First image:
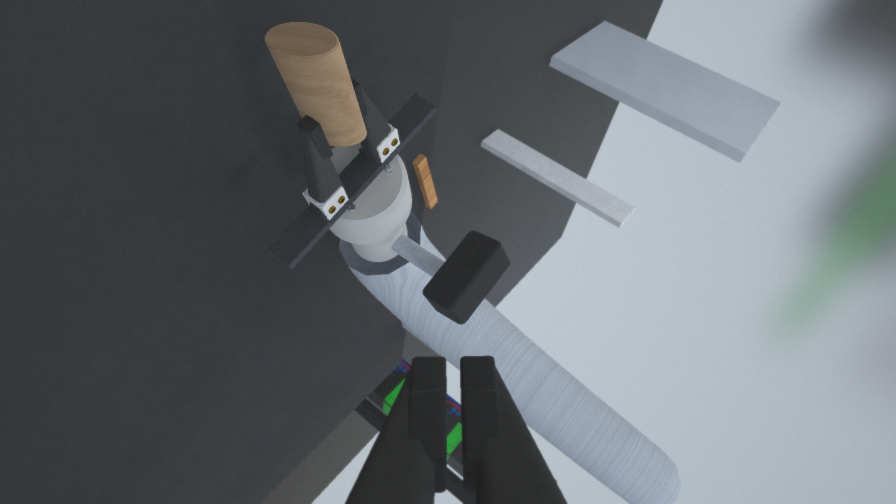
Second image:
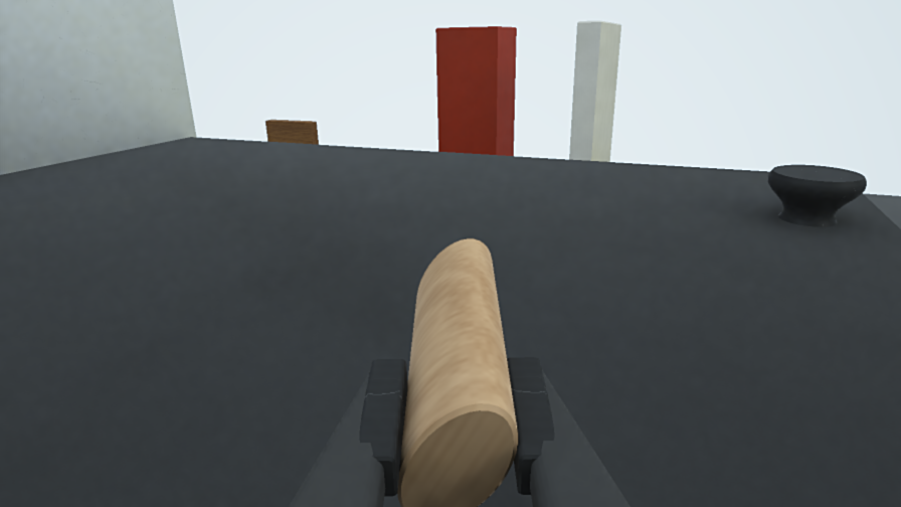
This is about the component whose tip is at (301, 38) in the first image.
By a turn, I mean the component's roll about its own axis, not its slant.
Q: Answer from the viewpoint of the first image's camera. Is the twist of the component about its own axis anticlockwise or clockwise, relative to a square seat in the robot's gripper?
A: anticlockwise
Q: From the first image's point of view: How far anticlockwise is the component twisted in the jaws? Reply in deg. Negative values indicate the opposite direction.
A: 27
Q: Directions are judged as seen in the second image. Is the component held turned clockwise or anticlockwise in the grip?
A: clockwise
